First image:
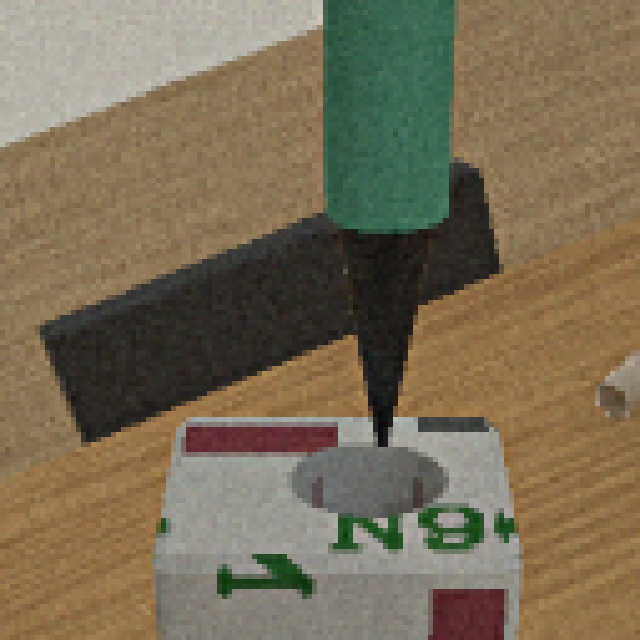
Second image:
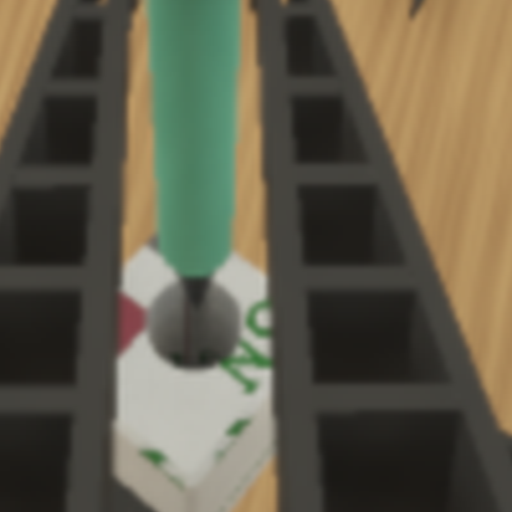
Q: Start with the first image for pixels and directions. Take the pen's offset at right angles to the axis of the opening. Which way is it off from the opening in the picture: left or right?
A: Right
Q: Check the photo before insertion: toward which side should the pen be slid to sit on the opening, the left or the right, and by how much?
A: The left, 1.2 mm
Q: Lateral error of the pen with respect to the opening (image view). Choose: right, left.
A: Right
